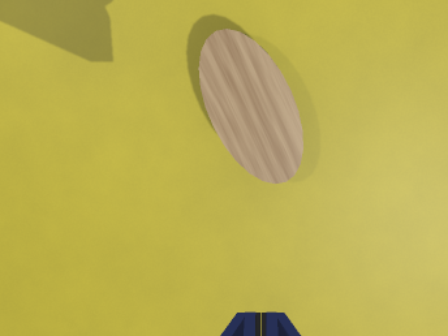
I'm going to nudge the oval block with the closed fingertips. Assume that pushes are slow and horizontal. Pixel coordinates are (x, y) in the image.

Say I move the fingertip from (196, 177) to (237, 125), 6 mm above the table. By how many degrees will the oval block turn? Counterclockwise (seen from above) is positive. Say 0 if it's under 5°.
0
